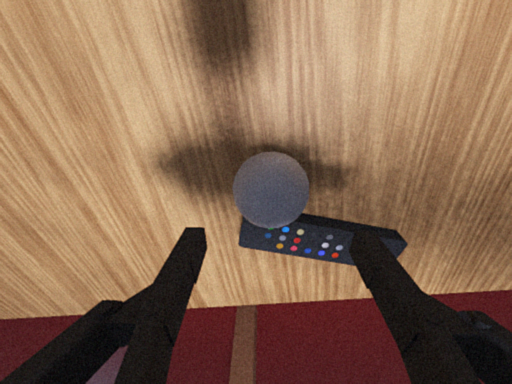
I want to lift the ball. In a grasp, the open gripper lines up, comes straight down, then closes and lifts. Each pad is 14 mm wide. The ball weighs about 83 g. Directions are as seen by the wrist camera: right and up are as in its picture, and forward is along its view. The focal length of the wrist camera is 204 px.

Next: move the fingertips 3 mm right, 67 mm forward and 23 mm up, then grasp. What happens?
It's held firmly, and lifts cleanly.

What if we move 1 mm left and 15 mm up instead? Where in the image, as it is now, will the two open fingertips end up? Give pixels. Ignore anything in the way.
(204, 208) and (349, 211)

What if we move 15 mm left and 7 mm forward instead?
(181, 234) and (317, 238)
